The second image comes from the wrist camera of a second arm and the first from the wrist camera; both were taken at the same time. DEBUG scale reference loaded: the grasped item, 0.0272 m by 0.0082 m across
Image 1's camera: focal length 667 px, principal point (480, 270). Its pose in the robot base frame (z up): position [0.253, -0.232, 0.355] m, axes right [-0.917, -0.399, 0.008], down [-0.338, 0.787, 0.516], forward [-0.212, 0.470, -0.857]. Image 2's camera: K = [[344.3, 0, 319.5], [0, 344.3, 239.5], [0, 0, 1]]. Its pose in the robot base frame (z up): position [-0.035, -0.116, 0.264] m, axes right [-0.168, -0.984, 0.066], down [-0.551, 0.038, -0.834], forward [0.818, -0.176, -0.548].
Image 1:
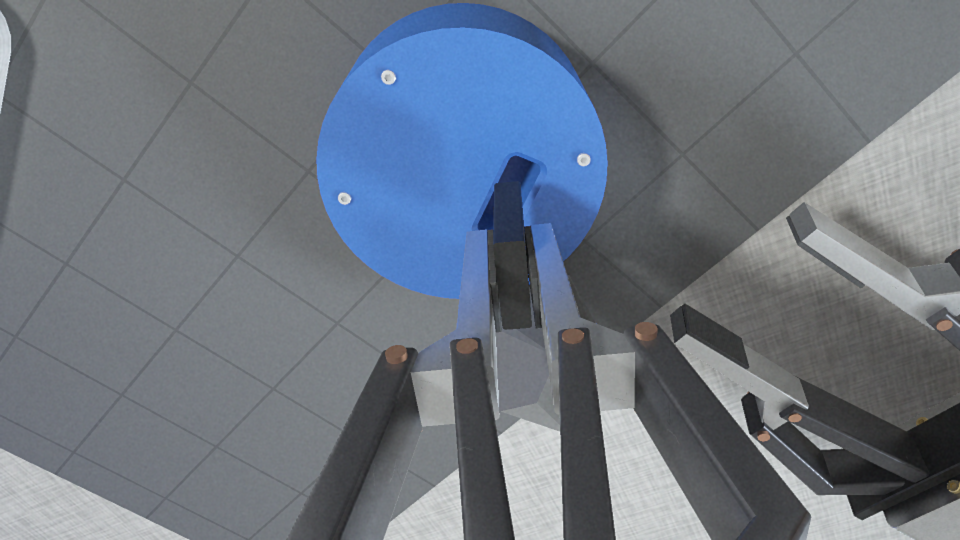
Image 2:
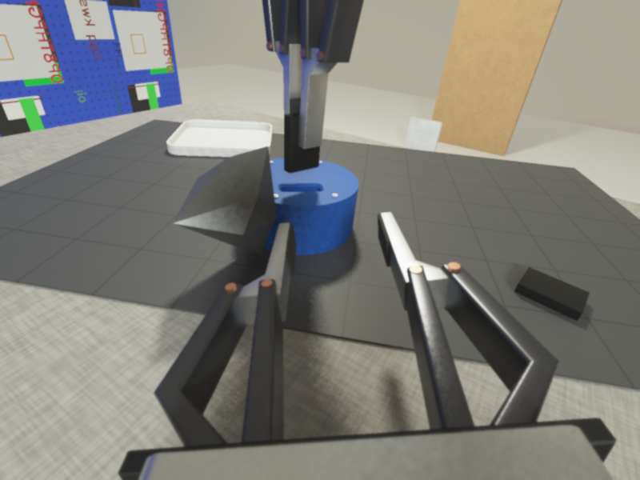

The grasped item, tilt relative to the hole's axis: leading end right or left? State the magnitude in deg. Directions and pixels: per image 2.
0°
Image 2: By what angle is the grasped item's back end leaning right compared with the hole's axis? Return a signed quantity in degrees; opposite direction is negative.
0
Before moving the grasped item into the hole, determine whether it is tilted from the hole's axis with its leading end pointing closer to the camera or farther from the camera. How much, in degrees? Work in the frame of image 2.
closer, 2°
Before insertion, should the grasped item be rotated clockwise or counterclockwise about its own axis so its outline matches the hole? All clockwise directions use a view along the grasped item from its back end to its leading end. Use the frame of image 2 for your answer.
clockwise
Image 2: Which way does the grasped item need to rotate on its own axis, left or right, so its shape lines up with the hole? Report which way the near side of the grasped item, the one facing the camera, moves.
left
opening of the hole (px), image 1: (508, 201)
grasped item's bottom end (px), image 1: (510, 222)
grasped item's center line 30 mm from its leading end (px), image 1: (512, 270)
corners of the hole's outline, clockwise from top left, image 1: (512, 155), (543, 168), (505, 243), (475, 232)
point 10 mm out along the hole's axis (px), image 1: (509, 214)
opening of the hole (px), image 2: (300, 187)
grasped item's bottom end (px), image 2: (301, 168)
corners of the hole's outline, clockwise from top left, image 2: (280, 184), (319, 184), (321, 190), (281, 190)
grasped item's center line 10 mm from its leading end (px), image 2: (302, 155)
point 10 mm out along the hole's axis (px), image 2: (301, 175)
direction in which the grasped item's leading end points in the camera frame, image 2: [-0.06, 0.85, 0.52]
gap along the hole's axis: 15 mm
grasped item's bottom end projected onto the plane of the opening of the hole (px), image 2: (300, 187)
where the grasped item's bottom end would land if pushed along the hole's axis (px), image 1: (508, 201)
